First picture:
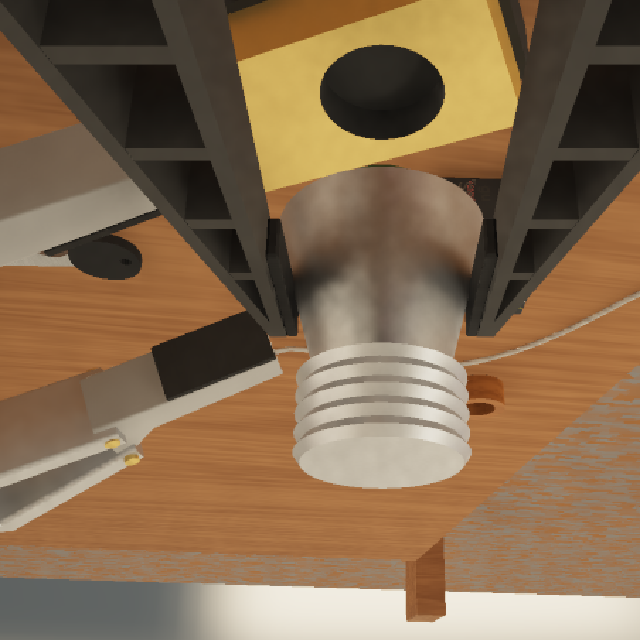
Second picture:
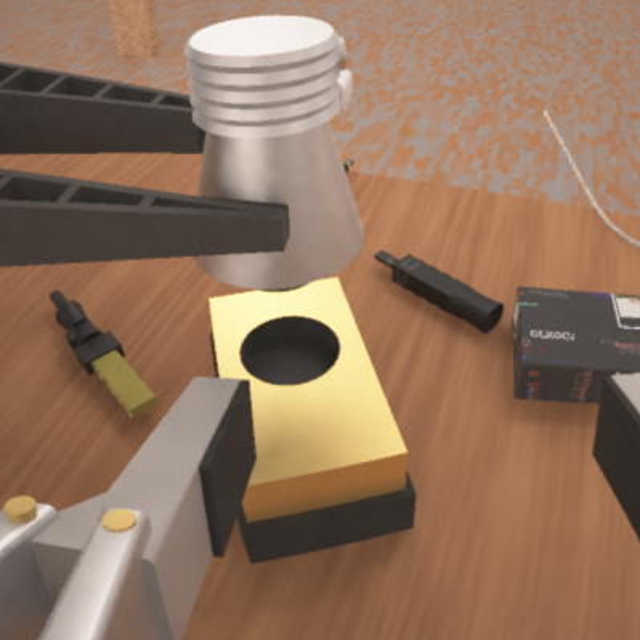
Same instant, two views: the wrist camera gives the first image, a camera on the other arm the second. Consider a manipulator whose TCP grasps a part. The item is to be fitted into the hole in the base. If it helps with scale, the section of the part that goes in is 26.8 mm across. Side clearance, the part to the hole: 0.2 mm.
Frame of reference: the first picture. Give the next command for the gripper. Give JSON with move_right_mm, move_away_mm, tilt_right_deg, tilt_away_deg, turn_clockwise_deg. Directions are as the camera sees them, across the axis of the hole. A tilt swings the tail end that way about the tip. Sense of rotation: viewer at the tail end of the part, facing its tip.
{"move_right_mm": 0.1, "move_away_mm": 0.1, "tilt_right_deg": 0, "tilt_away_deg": 0, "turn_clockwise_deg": 0}
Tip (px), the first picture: [381, 198]
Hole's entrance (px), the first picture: [382, 95]
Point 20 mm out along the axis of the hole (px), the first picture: [382, 169]
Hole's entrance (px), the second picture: [289, 348]
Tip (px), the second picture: [280, 266]
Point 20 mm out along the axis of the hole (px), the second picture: [283, 290]
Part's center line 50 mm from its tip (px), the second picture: [263, 65]
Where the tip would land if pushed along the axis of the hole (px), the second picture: [289, 349]
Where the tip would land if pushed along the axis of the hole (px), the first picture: [381, 95]
